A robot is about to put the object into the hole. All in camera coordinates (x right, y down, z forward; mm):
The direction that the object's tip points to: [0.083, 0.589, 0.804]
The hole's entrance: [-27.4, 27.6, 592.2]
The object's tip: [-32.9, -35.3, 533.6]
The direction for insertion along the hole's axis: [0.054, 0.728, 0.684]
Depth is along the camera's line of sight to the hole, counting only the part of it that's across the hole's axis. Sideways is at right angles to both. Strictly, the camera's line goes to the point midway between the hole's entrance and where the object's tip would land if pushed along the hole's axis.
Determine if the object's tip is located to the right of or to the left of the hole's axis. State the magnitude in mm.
0.7 mm left

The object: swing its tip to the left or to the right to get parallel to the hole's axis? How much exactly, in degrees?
3 degrees left

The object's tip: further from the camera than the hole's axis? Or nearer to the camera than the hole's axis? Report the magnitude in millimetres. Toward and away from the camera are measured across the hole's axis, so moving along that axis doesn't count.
0.3 mm further

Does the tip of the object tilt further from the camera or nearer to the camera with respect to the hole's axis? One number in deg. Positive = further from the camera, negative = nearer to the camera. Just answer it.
10
